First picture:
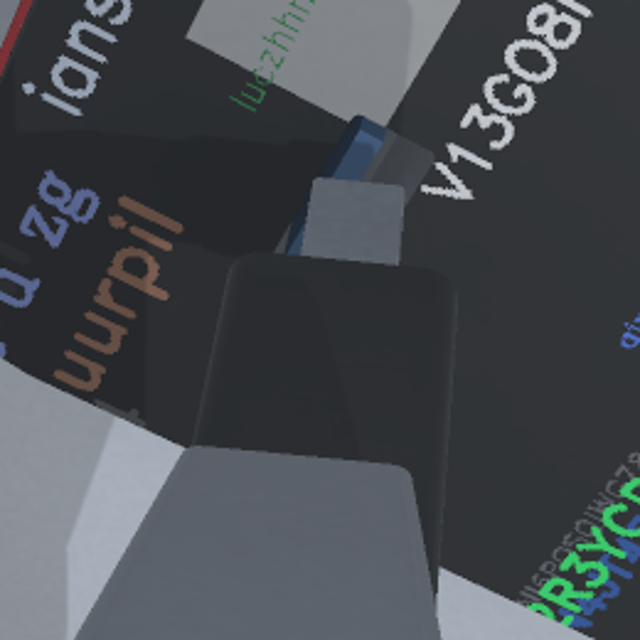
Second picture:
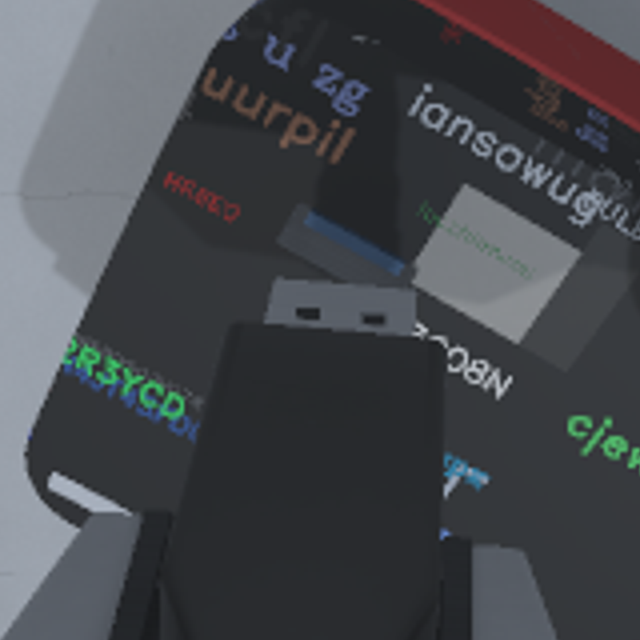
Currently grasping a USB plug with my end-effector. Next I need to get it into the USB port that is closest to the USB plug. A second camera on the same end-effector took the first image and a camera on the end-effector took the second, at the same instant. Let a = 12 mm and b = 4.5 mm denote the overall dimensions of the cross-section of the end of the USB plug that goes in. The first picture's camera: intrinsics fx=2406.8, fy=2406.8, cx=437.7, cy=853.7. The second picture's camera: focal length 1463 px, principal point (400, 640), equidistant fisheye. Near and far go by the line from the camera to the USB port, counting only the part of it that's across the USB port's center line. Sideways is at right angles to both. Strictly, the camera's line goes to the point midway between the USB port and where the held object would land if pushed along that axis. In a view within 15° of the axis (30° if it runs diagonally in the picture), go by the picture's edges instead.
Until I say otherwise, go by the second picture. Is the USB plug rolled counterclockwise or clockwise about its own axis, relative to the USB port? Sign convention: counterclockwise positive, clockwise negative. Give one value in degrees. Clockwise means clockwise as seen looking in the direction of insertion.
23.3

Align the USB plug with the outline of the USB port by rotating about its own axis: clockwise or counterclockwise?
clockwise

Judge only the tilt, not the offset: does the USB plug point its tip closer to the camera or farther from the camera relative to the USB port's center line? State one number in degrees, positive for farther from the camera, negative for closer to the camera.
-0.9

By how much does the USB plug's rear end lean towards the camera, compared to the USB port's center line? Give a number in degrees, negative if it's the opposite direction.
-0.9

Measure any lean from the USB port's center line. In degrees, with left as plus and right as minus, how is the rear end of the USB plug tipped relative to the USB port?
-7.7°

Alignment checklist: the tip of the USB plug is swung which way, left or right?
left

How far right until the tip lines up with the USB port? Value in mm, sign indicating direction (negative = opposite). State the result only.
-1.6

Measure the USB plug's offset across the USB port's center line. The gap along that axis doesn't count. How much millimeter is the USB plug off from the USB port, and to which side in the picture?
1.6 mm to the right

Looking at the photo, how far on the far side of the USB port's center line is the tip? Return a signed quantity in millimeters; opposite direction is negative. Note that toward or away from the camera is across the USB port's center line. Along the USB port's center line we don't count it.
0.9

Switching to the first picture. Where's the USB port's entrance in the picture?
(344, 220)

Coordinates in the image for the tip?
(352, 288)

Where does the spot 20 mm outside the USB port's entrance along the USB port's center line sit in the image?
(287, 468)

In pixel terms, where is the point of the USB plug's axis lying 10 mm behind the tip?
(337, 396)

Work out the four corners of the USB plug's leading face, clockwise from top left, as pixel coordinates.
(313, 174), (405, 183), (387, 395), (301, 387)

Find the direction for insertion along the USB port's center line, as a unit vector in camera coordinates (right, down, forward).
[0.11, -0.76, 0.65]

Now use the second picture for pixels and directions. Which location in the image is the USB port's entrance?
(347, 255)

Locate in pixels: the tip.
(344, 305)

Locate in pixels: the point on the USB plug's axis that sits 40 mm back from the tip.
(298, 623)

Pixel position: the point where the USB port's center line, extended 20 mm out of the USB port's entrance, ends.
(298, 359)

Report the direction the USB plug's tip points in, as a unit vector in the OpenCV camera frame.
[0.04, -0.68, 0.73]

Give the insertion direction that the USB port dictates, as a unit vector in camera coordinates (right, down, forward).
[0.16, -0.62, 0.77]

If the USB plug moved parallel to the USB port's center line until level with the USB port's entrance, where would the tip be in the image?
(360, 270)

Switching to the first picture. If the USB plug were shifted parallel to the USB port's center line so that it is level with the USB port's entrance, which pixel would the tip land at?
(370, 203)
